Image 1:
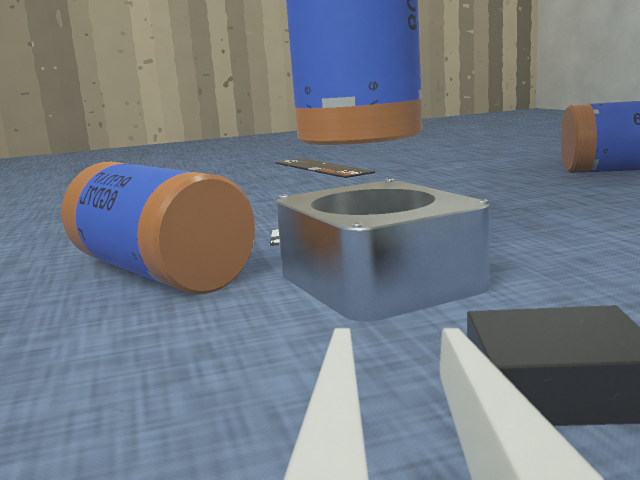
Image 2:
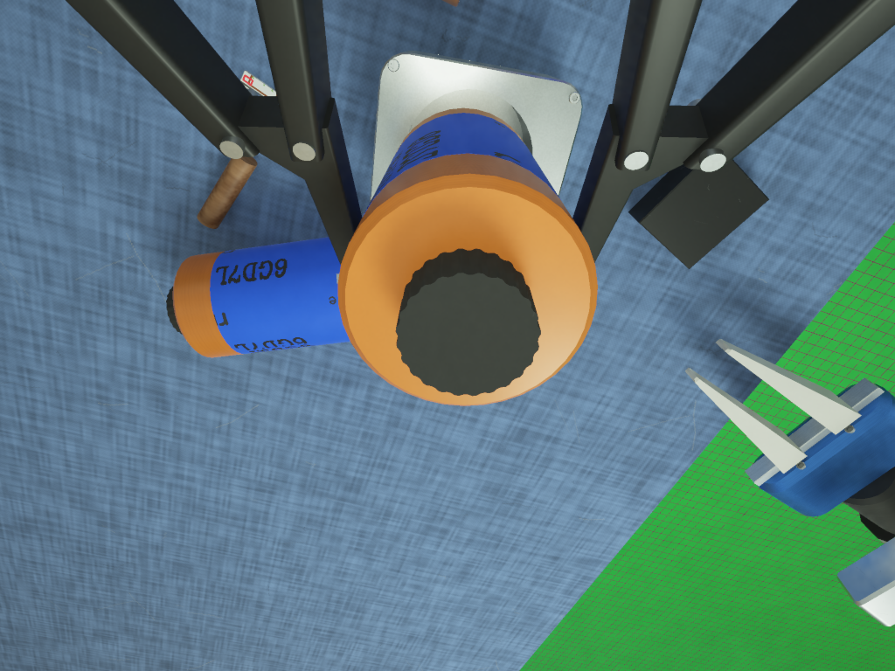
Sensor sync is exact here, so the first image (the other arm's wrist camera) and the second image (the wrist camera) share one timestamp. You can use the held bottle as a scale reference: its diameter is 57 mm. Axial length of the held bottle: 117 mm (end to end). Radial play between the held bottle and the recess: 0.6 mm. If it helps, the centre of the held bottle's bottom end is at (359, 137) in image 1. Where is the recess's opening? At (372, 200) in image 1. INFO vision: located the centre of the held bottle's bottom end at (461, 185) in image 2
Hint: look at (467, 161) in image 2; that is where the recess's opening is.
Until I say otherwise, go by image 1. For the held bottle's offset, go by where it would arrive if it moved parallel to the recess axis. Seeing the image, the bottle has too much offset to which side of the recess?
The left
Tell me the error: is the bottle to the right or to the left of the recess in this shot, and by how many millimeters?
To the left, 4.5 millimeters
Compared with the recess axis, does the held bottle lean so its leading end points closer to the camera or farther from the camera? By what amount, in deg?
0°
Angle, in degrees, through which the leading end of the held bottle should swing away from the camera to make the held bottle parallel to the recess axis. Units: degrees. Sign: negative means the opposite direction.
0
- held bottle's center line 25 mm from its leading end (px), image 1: (356, 81)
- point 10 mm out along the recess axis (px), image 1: (371, 179)
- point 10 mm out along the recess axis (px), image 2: (468, 166)
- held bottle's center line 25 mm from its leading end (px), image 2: (462, 203)
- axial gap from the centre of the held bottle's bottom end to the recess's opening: 29.8 mm
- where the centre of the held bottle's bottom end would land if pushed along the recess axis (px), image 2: (460, 168)
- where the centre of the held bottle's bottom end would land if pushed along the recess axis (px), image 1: (363, 200)
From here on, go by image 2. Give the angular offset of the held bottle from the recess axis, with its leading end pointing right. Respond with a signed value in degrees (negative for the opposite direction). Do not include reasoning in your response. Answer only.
1
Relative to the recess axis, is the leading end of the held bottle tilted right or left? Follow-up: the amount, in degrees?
1° right
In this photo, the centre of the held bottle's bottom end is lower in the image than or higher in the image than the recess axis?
lower
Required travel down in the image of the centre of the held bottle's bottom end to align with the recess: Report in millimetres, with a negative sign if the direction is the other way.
-3.1
